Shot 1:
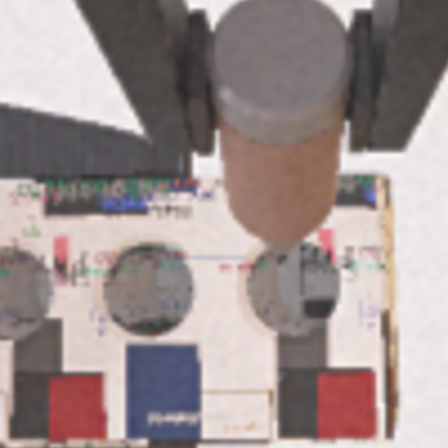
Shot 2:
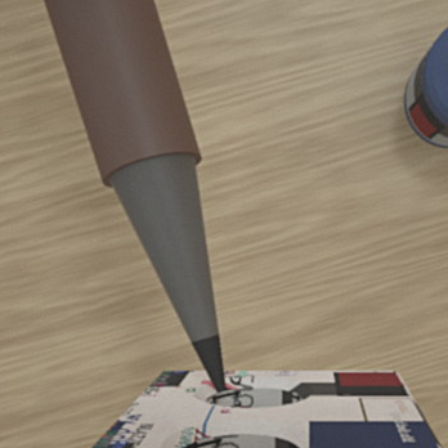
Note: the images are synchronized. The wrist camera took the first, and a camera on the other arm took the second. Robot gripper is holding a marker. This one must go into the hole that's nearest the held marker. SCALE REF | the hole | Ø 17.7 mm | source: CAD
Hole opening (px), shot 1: (292, 287)
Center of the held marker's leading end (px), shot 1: (281, 257)
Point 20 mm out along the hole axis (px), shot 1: (277, 292)
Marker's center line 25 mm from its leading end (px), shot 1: (281, 216)
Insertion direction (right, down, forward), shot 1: [0.11, 0.12, 0.99]
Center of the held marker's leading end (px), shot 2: (221, 391)
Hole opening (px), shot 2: (254, 391)
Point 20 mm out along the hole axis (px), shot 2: (251, 277)
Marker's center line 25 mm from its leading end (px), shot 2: (178, 252)
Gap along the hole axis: 0.4 mm
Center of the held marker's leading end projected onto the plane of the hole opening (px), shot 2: (221, 394)
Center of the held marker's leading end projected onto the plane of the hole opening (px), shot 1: (281, 257)
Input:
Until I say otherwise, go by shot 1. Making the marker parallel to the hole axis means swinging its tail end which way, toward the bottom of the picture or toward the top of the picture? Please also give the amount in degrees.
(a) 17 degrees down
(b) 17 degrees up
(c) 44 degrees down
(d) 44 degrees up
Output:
a
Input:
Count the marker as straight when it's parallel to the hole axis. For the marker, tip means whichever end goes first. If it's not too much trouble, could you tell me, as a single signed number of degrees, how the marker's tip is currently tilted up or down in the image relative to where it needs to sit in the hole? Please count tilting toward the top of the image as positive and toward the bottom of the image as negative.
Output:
-17°
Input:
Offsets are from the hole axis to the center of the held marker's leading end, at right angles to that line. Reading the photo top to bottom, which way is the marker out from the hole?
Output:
Toward the top
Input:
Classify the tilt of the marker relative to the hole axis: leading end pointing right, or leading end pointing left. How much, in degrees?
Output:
7 degrees left
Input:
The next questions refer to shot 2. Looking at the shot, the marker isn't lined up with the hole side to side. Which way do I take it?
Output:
Right
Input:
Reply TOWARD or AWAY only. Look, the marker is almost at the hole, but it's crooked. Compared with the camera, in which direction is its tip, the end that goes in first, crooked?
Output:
TOWARD
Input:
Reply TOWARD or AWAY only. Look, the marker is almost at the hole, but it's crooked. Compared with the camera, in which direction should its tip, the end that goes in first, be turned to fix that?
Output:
AWAY
